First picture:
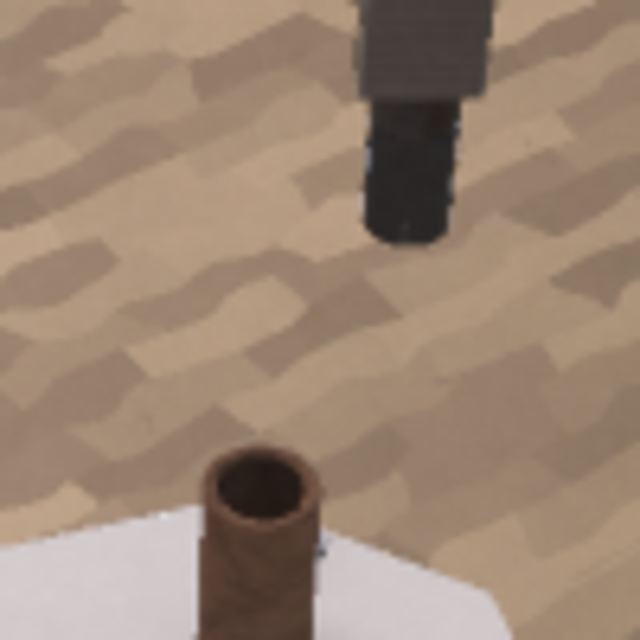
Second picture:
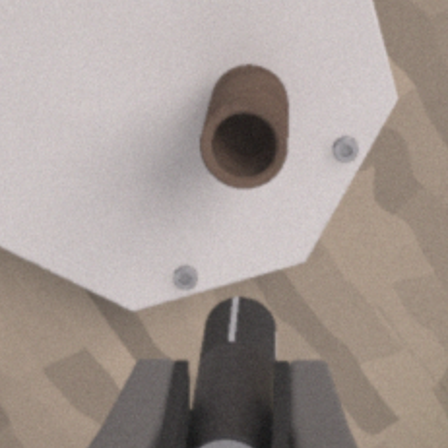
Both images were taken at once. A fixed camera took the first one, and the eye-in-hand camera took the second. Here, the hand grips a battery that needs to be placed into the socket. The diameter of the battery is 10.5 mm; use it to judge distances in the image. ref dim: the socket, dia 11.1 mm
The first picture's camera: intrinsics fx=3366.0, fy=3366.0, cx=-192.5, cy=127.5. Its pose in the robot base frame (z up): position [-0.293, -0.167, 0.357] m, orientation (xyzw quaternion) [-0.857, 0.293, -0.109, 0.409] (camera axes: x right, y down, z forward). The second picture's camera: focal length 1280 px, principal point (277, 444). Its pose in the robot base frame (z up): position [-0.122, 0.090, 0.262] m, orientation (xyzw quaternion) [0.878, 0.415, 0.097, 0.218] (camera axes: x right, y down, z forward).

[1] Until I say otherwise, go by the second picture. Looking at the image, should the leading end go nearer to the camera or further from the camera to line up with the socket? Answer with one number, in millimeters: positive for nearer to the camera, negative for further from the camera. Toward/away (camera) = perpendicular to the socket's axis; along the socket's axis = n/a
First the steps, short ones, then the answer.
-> The second picture: leading end at (240, 329), socket at (243, 146)
The first picture: leading end at (405, 220), socket at (261, 485)
Let g be the gap along the axis, d the offset away from the second picture's camera, and s the offset to the right in the second picture
s ≈ 2.6 mm
In the second picture it looks 25.7 mm out along the axis: 0.25 g + 0.97 d - 0.02 s = 25.7
In the first picture it looks 32.1 mm out along the axis: 0.69 g - 0.03 d + 0.72 s = 32.1
Solving: g = 44.5 mm, d = 15.1 mm
Answer: +15.1
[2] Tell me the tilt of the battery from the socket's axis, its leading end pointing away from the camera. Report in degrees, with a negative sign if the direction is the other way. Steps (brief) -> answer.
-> Leading end at (240, 329)
30 mm back along its center line: (231, 422)
If it were straight, that would be at (231, 422)
The difference has a component of 0.0 px further from the camera
At about 7.19 px/mm, that's 0.0 / 7.19 = 0.0 mm
Its back end leans asin(0.0 / 30) = 0° that way
Answer: 0
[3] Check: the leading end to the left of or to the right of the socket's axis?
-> right
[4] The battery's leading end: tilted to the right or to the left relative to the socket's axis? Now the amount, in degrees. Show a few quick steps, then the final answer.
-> Leading end at (240, 329)
30 mm back along its center line: (231, 422)
If it were straight, that would be at (231, 422)
The difference has a component of 0.0 px to the right
At about 8.05 px/mm, that's 0.0 / 8.05 = 0.0 mm
Its back end leans asin(0.0 / 30) = 0° that way
Answer: 0 deg
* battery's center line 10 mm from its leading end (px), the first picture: (411, 155)
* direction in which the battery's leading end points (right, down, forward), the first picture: [0.05, 0.77, 0.64]
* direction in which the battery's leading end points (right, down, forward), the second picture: [0.01, -0.46, 0.89]
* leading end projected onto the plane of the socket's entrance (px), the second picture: (249, 233)
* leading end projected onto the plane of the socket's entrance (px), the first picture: (384, 481)
